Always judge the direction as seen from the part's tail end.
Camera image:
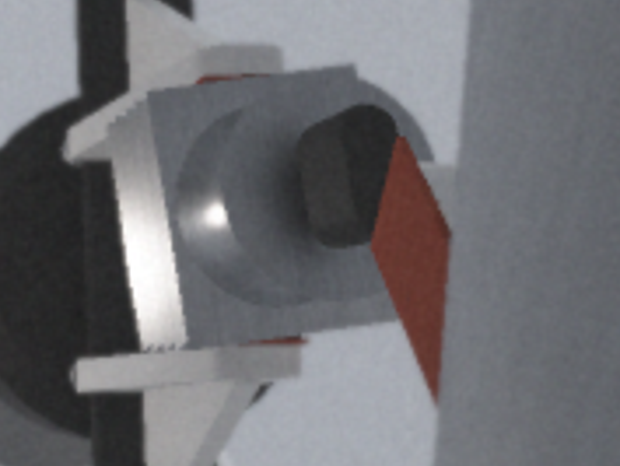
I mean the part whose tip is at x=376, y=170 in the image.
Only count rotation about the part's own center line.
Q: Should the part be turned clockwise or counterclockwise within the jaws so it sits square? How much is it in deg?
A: counterclockwise, 7 degrees
